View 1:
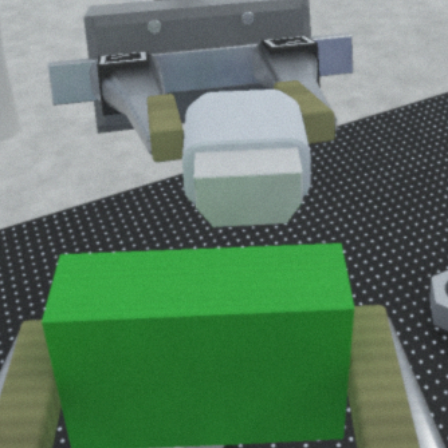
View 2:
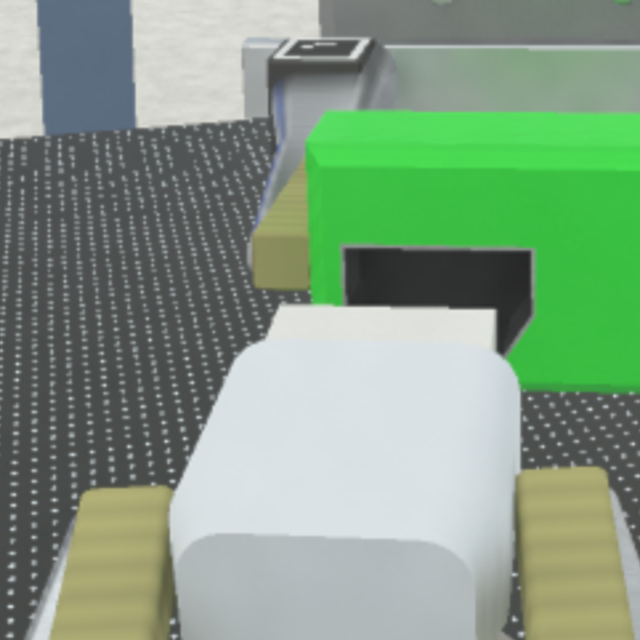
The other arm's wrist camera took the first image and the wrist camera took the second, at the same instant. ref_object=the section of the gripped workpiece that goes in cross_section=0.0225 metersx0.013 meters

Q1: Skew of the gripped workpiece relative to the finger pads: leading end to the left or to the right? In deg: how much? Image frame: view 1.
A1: left, 8°
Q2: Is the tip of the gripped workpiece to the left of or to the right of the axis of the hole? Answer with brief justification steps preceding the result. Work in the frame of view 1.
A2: Leading end at (249, 200), hole at (243, 317)
Gap along the axis ≈ 26.2 mm
Pushed straight in, it lands at (254, 298)
Its miss has a component of 11.1 px to the right
Scale that way ≈ 5.56 px/mm
Offset = 11.1 / 5.56 = 2.0 mm
=> right
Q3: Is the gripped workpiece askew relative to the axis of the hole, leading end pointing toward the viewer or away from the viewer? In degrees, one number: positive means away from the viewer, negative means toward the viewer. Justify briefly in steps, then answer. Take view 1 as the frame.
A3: Leading end at (249, 200)
30 mm back along its center line: (243, 129)
If it were straight, that would be at (245, 120)
The difference has a component of 8.9 px away from the viewer
At about 3.31 px/mm, that's 8.9 / 3.31 = 2.7 mm
Its tail end leans asin(2.7 / 30) = 5° that way, so its leading end points toward the viewer
=> -5
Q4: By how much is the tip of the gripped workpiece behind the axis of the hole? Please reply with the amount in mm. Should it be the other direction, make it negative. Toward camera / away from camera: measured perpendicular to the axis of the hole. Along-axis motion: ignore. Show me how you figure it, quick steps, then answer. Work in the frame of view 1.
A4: View 1: leading end at (249, 200), hole at (243, 317)
View 2: leading end at (389, 361), hole at (438, 301)
Let g be the gap along the axis, d the offset away from view 1's camera, and s the offset to the right in view 1
s ≈ 2.0 mm
In view 1 it looks 23.2 mm out along the axis: 0.76 g - 0.65 d + 0.01 s = 23.2
In view 2 it looks 7.3 mm out along the axis: 0.42 g + 0.87 d + 0.24 s = 7.3
Solving: g = 26.3 mm, d = -4.9 mm
=> -4.9
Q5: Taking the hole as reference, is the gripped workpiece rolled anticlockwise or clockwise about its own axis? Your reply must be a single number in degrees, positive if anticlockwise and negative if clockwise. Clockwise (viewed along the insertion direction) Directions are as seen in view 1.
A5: 0
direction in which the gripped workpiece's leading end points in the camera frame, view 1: [0.06, 0.42, -0.91]
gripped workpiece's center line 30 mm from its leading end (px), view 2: (340, 554)
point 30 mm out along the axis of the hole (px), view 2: (403, 423)
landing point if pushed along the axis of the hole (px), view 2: (421, 263)
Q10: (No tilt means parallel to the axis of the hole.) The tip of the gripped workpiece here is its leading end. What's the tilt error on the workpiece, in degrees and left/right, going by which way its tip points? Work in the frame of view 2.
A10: 2° left
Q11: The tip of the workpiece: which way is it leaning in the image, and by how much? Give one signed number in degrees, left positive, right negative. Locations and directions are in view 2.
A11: 2°
